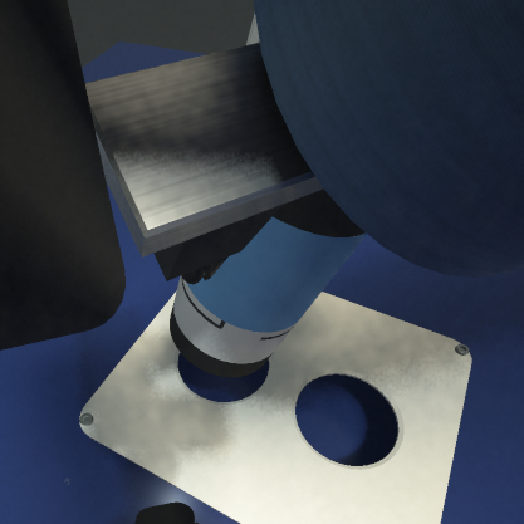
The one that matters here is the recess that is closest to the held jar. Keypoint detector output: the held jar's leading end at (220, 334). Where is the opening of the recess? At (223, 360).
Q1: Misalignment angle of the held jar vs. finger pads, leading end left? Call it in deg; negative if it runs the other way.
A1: 13.6
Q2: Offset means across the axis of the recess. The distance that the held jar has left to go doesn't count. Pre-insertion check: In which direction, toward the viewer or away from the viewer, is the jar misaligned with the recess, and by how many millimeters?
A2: Toward the viewer, 5.1 mm
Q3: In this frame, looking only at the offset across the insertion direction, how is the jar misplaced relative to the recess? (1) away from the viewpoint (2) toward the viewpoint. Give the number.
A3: 2
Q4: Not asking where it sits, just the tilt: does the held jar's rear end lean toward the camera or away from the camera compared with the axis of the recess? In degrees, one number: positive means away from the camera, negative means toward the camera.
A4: 1.4
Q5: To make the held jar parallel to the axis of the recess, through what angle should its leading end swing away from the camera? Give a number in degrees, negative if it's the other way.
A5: 1.4
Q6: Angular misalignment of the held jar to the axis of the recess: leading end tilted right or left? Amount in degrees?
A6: 15.5° left
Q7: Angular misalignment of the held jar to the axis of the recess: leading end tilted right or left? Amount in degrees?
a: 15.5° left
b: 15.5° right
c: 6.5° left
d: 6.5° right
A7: a
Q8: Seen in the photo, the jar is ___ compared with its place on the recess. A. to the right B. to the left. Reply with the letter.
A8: B
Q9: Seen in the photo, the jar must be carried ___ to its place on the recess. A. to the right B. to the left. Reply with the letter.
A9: A
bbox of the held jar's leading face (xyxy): [174, 298, 264, 375]
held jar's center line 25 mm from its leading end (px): (243, 288)
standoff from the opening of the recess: 25.9 mm
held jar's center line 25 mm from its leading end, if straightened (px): (223, 286)
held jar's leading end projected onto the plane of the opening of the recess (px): (218, 368)
